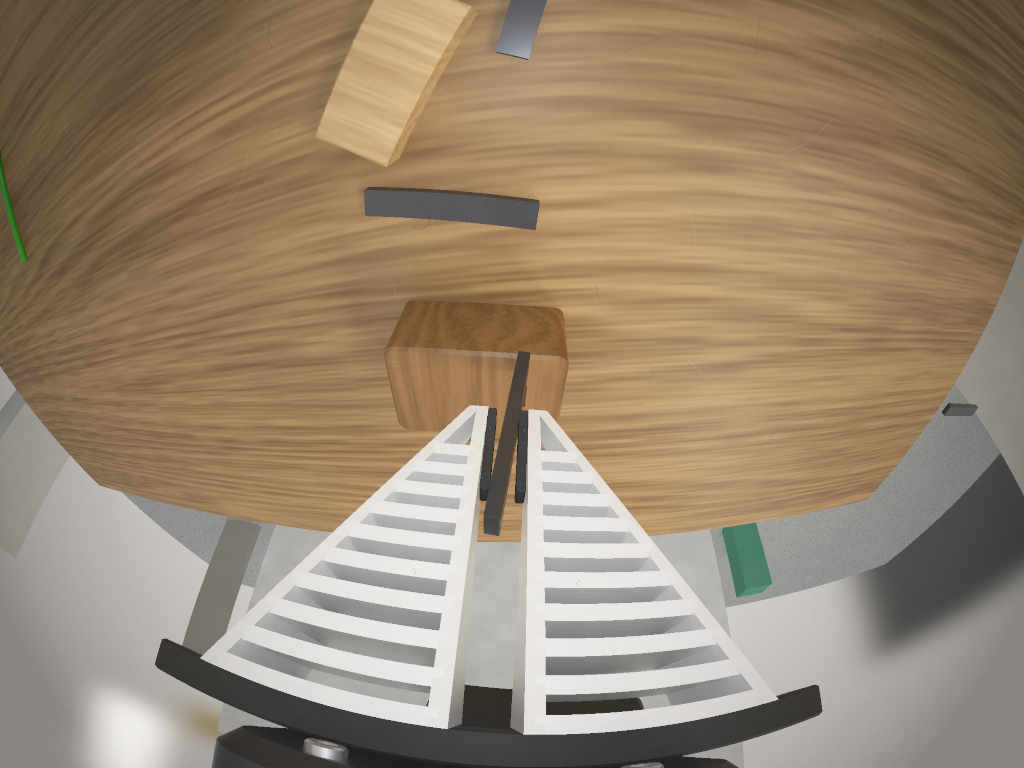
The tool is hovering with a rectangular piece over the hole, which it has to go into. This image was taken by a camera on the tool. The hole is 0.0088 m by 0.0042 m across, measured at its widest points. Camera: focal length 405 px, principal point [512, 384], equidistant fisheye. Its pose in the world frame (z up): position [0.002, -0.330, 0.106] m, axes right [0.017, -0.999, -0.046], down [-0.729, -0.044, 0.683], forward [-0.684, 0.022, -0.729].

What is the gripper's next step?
Tilt the rectangular piece's back end 6° right, pivoting on its leading end. Move the rectangular piece 1.0 mm left and 12.8 mm away from the camera. Then push it straight in.
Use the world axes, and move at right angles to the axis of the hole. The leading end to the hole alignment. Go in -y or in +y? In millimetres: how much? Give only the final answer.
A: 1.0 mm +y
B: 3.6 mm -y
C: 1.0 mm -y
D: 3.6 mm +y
A
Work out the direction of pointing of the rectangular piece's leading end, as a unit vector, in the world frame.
[0.00, -0.10, -1.00]
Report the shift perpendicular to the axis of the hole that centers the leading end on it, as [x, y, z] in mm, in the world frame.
[-12.8, 1.0, 0.0]
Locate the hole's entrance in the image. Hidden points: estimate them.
[518, 396]
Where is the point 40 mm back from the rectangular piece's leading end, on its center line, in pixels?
[497, 495]
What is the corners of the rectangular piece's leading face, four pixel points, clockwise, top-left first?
[518, 350], [530, 351], [528, 374], [516, 372]
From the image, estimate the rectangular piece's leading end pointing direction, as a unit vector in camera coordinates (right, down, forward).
[0.14, -0.68, 0.72]
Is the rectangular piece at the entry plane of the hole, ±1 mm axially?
Yes
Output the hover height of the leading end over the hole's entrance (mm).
0.3 mm
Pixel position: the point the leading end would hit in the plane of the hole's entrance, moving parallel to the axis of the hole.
[523, 361]
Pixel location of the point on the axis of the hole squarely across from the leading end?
[518, 397]
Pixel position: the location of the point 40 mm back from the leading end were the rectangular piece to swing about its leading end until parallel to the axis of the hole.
[517, 496]
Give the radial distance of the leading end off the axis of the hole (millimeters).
12.9 mm
